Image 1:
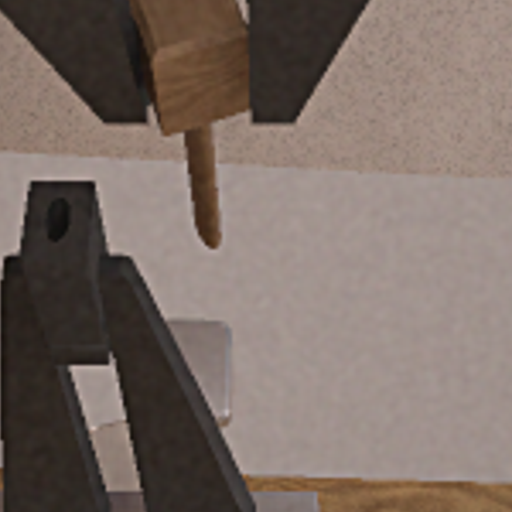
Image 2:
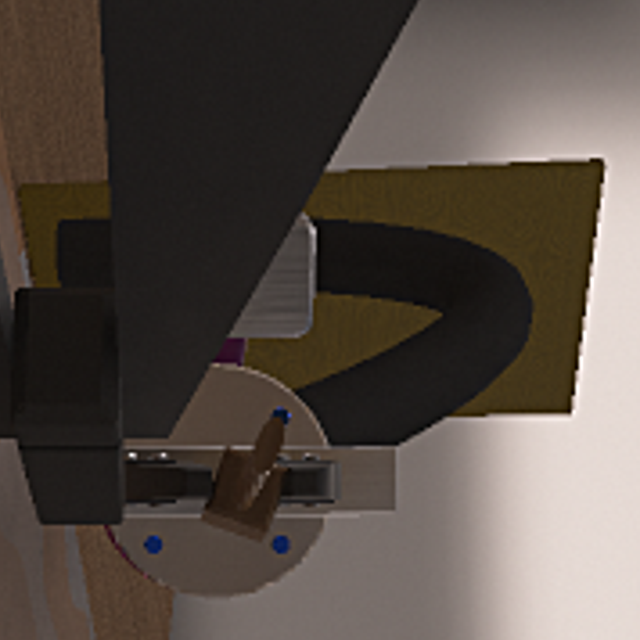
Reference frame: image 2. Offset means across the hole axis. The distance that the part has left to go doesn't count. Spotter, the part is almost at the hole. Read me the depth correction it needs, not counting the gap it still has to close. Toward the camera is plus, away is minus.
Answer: +7 mm

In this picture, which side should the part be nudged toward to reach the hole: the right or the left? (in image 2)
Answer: It should be nudged toward the left.

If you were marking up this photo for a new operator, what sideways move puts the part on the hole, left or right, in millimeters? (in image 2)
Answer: Left, 25 mm

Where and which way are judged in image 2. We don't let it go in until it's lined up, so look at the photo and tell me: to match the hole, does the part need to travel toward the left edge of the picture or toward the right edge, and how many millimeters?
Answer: Toward the left edge, 25 mm

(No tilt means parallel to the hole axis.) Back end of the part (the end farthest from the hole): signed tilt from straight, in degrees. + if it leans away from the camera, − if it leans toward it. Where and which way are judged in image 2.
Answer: 10°

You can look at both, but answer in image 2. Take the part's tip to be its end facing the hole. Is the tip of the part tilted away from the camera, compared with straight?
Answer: No

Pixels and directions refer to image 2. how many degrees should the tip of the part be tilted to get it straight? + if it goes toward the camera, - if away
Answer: -10°
